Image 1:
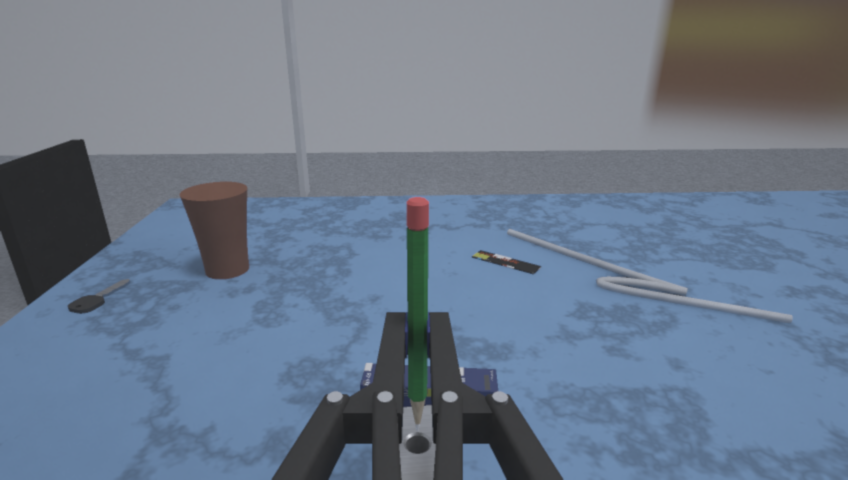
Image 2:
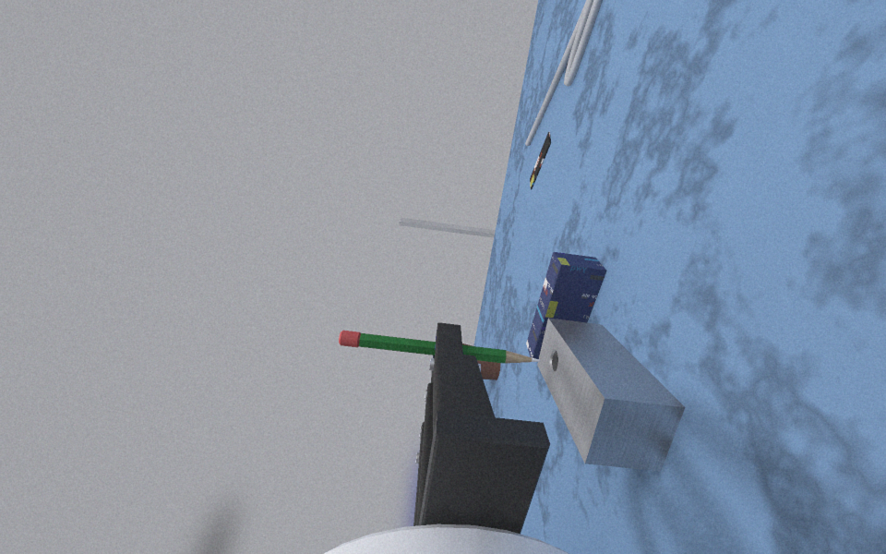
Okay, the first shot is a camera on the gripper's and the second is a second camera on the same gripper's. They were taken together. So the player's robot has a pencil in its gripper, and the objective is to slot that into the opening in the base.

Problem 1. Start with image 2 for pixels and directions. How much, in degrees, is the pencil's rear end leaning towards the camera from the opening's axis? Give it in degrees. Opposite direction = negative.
-0.1
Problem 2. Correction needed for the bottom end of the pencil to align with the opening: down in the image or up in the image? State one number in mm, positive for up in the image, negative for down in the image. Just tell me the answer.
0.6
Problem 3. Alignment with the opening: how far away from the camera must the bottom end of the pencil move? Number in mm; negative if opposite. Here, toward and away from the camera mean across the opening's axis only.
0.9
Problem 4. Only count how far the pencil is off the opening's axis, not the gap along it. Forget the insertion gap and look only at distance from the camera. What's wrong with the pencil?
Too close to the camera.
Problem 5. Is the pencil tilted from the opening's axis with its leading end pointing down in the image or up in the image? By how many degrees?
down, 0.1°
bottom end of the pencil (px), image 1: (417, 431)
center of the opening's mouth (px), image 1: (417, 442)
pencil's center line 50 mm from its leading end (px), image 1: (417, 333)
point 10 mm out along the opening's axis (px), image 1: (417, 425)
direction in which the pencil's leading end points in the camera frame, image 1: [0.00, 0.92, 0.40]
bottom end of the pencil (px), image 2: (540, 360)
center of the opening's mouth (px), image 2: (553, 361)
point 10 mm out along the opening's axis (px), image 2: (535, 359)
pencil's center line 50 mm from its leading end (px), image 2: (446, 350)
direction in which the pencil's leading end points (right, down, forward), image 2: [0.99, 0.12, 0.05]
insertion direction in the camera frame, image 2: [0.99, 0.12, 0.05]
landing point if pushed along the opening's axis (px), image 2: (554, 362)
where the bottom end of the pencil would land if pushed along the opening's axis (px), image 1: (417, 444)
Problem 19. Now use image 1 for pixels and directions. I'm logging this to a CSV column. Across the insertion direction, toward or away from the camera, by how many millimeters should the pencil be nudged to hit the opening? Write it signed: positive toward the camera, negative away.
-1.0
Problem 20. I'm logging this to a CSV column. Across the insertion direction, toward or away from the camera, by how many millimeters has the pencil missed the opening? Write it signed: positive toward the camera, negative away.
1.0
